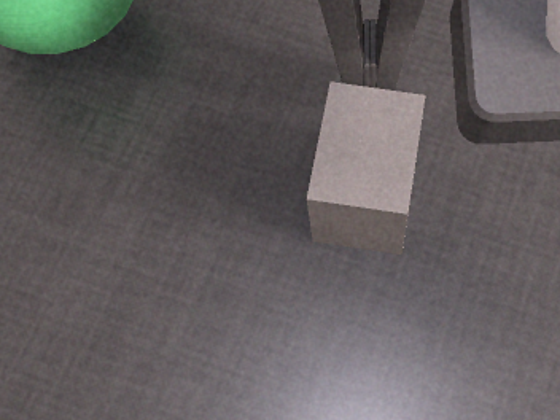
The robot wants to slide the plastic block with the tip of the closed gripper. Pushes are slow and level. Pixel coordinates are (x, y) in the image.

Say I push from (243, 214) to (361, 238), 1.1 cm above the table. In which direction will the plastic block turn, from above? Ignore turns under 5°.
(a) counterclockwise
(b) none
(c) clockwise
a
